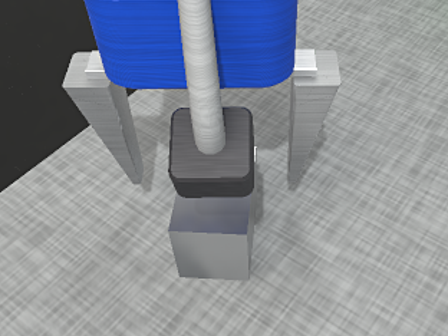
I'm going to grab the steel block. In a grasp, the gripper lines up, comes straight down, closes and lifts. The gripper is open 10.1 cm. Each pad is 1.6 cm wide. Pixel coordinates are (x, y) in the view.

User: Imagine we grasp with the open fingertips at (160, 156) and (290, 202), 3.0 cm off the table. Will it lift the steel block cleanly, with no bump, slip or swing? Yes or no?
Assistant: No
